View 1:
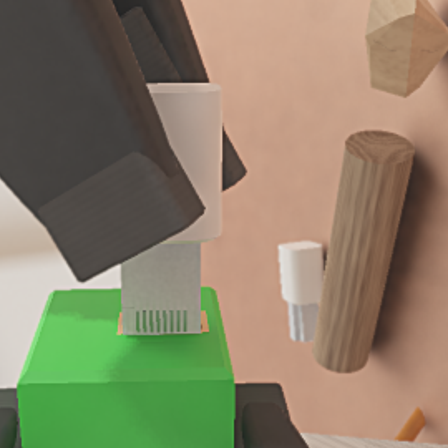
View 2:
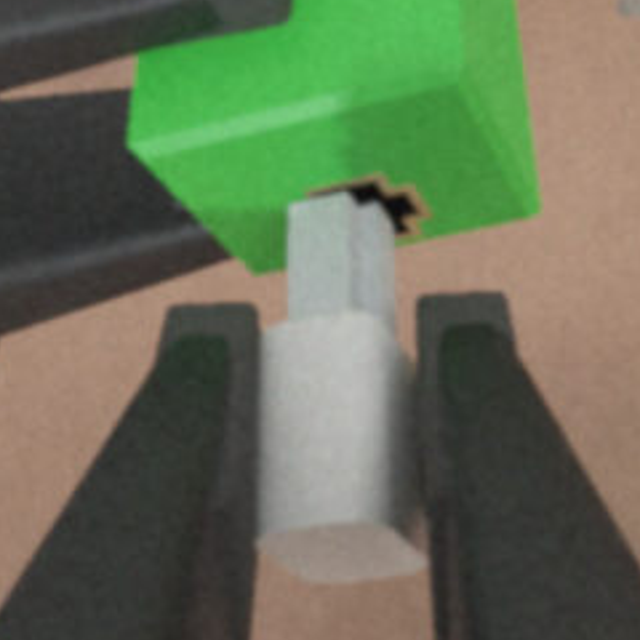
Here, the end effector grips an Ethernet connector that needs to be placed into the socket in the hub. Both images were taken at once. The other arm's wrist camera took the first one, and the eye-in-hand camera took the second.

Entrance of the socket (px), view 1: (162, 322)
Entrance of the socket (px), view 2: (365, 213)
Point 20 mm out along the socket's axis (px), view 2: (370, 385)
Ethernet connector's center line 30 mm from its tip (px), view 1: (157, 129)
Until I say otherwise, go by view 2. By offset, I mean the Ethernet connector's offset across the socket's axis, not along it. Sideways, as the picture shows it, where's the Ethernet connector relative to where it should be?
Too far left
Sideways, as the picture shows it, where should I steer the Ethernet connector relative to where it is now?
Further right
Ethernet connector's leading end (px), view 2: (337, 222)
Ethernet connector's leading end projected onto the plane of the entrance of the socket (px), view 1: (161, 330)
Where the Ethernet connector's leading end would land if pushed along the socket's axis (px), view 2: (337, 218)
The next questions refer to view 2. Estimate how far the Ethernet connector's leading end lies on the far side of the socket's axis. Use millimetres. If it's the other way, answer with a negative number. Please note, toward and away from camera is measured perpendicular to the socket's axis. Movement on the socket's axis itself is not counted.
1
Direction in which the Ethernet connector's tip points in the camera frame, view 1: [0.02, 0.94, 0.33]
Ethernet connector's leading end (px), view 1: (161, 326)
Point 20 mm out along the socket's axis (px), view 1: (160, 197)
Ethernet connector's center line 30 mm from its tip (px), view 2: (342, 494)
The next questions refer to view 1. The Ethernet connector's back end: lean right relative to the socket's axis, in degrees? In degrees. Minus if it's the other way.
0
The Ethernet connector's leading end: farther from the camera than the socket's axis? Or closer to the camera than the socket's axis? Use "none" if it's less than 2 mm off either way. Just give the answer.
Closer
